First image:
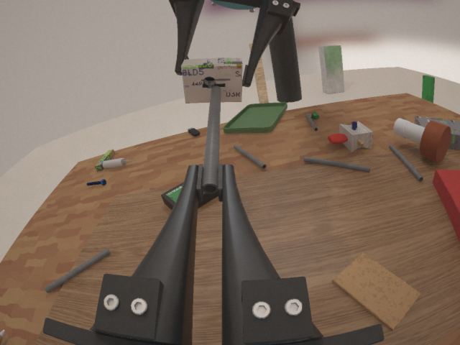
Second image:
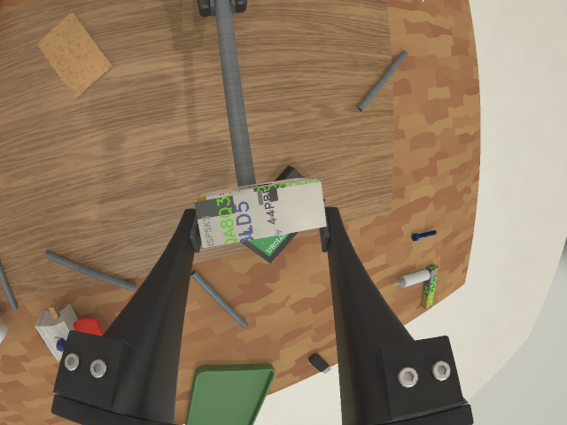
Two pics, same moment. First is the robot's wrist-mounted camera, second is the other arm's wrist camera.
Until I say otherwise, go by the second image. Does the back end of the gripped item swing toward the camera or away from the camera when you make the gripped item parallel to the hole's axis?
toward
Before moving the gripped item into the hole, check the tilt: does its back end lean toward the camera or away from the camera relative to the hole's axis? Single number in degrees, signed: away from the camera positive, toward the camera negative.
+3
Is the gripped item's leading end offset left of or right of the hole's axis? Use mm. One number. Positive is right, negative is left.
-4.8
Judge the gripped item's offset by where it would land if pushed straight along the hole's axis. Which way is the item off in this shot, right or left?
It's off to the left.
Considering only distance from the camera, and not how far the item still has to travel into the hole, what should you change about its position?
Move it closer to the camera
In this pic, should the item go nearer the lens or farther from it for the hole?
Nearer
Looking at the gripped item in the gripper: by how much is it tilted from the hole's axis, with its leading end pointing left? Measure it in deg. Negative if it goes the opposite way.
0
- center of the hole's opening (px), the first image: (209, 82)
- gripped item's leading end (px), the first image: (216, 90)
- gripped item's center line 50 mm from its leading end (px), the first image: (213, 133)
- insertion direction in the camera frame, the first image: [-0.01, -0.69, 0.72]
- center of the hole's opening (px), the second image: (260, 185)
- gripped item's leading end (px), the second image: (247, 185)
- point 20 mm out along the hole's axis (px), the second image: (252, 130)
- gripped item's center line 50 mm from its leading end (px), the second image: (229, 61)
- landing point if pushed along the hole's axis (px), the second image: (247, 186)
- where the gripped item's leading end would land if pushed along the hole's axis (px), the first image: (216, 89)
